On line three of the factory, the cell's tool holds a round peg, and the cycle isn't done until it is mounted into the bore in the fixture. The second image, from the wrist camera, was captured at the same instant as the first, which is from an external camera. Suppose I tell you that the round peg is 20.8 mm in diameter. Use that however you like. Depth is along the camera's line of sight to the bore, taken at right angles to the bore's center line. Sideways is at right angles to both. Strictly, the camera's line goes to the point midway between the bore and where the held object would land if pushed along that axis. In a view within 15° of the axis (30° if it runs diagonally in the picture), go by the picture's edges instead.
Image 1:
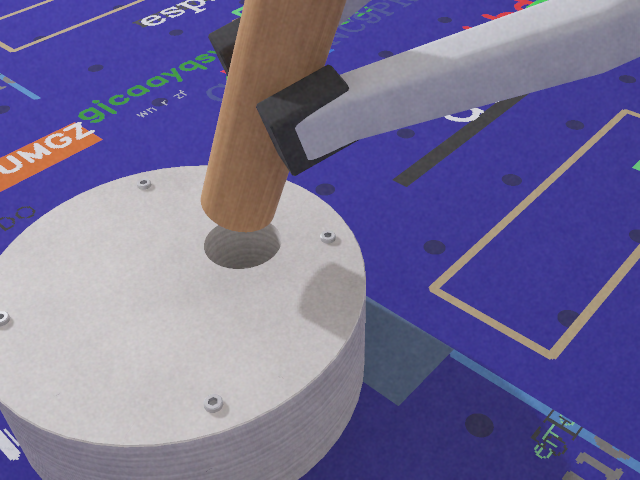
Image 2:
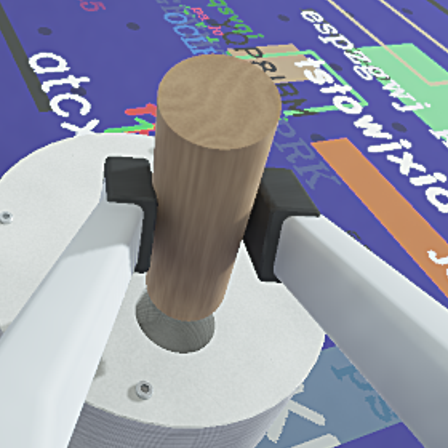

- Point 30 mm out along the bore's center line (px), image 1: [231, 156]

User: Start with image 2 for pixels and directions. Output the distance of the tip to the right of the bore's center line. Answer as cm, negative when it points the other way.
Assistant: -0.10

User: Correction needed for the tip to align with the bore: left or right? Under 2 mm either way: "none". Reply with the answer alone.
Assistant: none
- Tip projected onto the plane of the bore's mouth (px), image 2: [171, 314]
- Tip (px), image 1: [238, 204]
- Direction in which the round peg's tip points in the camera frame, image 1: [-0.28, 0.66, 0.70]
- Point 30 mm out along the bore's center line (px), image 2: [205, 245]
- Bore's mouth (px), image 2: [175, 315]

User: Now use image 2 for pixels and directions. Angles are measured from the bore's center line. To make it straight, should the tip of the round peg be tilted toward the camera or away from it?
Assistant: The tip should be tilted 18° toward the camera.
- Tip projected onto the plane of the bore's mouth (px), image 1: [243, 244]

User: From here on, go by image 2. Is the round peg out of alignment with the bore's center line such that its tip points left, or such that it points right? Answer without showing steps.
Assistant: Right
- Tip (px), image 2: [185, 281]
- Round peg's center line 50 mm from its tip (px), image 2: [204, 180]
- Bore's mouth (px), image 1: [242, 242]
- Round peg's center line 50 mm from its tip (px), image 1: [281, 50]
